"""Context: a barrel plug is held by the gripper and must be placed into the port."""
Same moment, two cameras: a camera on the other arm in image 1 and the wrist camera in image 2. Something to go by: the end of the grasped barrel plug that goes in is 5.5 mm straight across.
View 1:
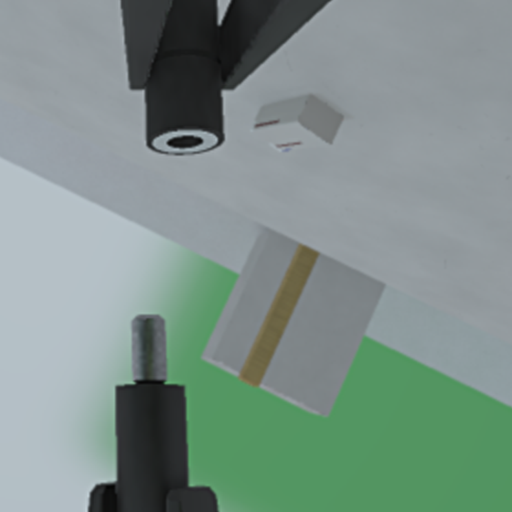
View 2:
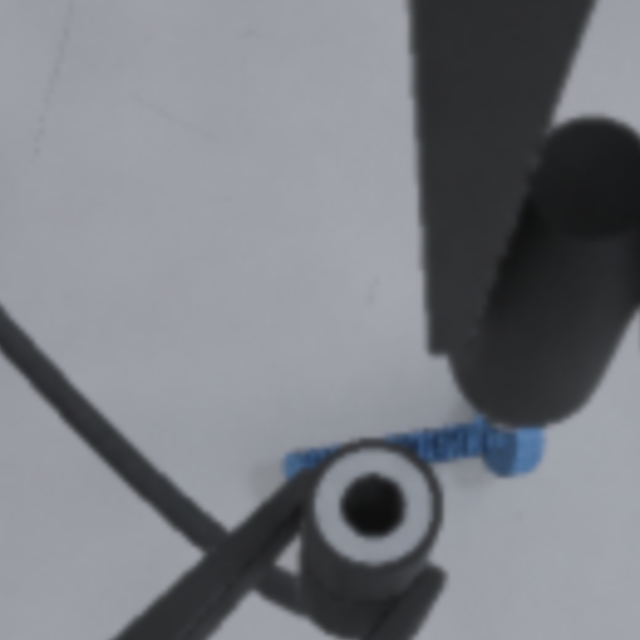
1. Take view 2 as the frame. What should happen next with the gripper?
Move the barrel plug 0.0078 m to the left and 0.0038 m nearer to the camera. Then slide it straight in.
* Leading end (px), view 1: x=148, y=315
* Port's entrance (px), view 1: x=184, y=141
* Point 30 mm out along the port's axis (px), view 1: x=191, y=329
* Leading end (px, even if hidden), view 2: x=509, y=398
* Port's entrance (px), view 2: x=373, y=506
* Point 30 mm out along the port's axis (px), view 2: x=396, y=403
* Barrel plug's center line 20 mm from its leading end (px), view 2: x=543, y=308
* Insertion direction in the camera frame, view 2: [0.01, 0.14, 0.99]
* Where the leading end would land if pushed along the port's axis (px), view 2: x=471, y=492
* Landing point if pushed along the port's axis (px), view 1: x=144, y=155
